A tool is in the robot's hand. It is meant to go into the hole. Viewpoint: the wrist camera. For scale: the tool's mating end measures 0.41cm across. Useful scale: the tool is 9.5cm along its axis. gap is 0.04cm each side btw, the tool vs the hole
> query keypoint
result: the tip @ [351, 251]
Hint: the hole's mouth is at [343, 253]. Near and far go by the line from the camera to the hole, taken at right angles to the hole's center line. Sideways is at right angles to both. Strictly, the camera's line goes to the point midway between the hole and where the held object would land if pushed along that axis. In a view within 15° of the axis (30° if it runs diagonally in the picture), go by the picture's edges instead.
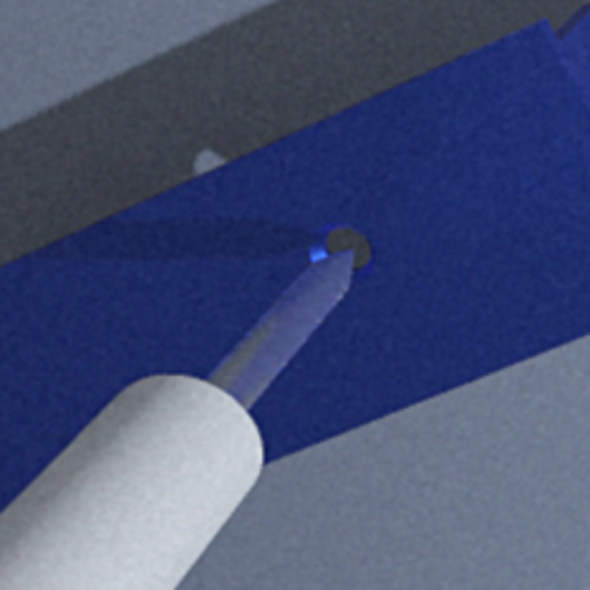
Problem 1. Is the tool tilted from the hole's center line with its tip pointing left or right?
left
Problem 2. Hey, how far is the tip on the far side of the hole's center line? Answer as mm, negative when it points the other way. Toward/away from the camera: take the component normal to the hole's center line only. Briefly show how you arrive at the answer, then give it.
Tip at [351, 251], hole at [343, 253]
Gap along the axis ≈ 3.3 mm
Pushed straight in, it lands at [364, 237]
Its miss has a component of 25.7 px toward the camera
Scale that way ≈ 8.48 px/mm
Offset = 25.7 / 8.48 = 3.0 mm
=> -3.0
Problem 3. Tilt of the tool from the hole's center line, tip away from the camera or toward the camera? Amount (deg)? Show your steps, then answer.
Tip at [351, 251]
50 mm back along its center line: [103, 536]
If it were straight, that would be at [77, 535]
The difference has a component of 15.6 px toward the camera
At about 11.03 px/mm, that's 15.6 / 11.03 = 1.4 mm
Its back end leans asin(1.4 / 50) = 2° that way, so its tip points away from the camera
=> away, 2°
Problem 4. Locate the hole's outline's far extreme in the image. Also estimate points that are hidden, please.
[329, 268]
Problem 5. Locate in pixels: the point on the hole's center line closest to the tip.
[329, 267]
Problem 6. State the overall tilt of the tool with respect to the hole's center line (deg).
2°
